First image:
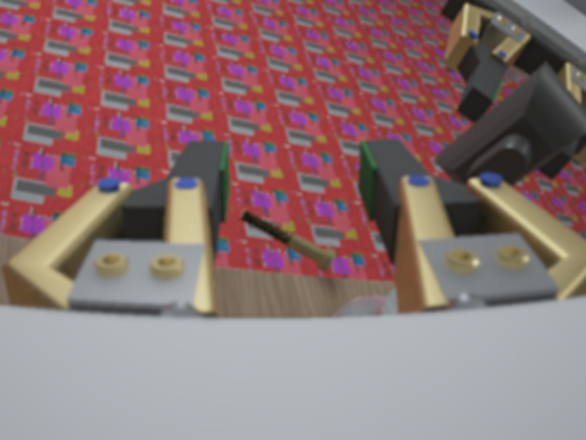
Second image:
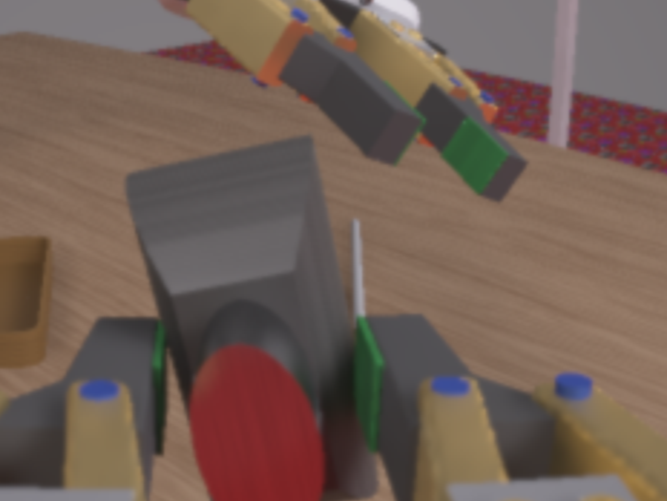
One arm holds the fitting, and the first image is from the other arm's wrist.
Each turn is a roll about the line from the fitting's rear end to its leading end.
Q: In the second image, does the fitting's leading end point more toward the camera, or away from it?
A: Away
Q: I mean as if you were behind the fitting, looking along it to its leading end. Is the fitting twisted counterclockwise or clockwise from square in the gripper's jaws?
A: Counterclockwise
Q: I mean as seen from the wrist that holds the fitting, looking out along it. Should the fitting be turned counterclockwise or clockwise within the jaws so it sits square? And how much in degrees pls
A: Clockwise, 12.8°
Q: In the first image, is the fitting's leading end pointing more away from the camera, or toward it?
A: Toward
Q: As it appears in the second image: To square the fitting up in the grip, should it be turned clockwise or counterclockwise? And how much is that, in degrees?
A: Clockwise, 12.8°
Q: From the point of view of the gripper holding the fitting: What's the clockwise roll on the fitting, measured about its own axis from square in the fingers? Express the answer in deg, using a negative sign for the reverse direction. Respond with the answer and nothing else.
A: -12.8
